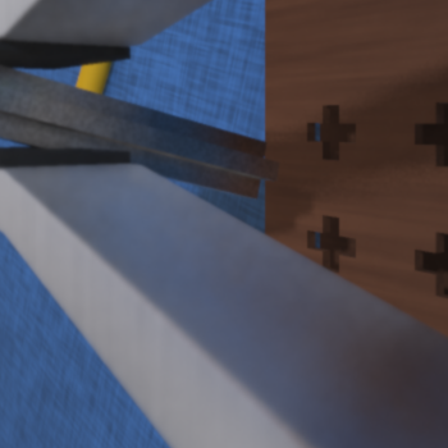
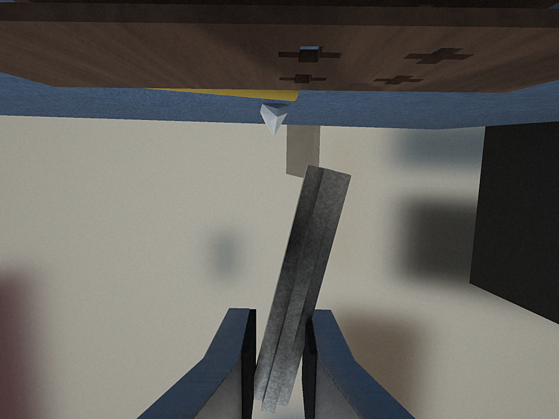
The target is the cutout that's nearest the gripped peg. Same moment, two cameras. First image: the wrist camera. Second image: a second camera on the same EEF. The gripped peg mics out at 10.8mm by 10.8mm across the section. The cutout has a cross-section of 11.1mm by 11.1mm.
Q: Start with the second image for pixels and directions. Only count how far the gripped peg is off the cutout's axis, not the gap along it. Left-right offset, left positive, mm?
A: -6.9 mm

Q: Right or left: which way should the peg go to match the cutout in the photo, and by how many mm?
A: Left, 6.9 mm

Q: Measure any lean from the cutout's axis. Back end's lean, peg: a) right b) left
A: b
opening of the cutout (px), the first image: (330, 132)
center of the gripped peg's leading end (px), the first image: (254, 169)
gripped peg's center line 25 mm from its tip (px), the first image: (149, 142)
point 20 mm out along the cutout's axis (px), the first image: (256, 133)
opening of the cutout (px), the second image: (302, 79)
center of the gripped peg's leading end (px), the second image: (328, 169)
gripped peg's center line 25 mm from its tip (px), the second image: (303, 265)
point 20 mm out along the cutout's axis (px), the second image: (300, 164)
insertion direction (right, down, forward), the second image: [0.01, -0.99, -0.16]
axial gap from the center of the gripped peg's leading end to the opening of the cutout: 21.2 mm
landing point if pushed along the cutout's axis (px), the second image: (332, 78)
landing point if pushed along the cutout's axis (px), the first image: (333, 166)

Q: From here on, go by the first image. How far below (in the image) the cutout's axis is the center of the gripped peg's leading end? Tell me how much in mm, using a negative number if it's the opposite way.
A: 6.9

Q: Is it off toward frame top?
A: No
